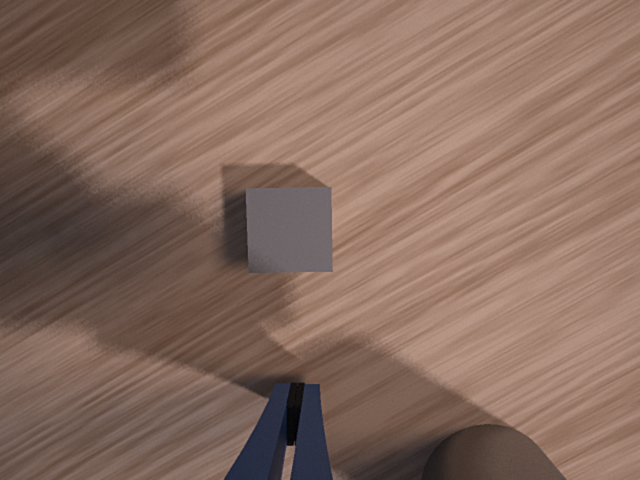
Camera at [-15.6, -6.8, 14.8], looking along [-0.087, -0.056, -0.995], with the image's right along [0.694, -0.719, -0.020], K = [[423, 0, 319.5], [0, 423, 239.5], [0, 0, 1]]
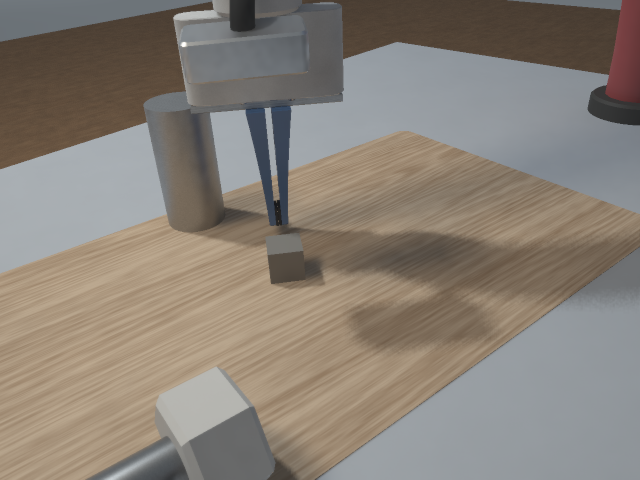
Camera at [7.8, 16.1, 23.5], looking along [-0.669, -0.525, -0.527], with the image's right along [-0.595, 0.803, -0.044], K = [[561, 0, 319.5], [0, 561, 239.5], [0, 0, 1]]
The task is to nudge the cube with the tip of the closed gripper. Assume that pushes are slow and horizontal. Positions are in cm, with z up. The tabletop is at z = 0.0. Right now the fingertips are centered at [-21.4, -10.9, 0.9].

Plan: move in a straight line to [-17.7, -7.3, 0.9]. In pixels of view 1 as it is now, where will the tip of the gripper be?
[294, 250]

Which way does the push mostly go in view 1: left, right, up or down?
up

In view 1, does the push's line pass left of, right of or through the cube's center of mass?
Through it

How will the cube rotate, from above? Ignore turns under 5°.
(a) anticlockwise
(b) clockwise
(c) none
c
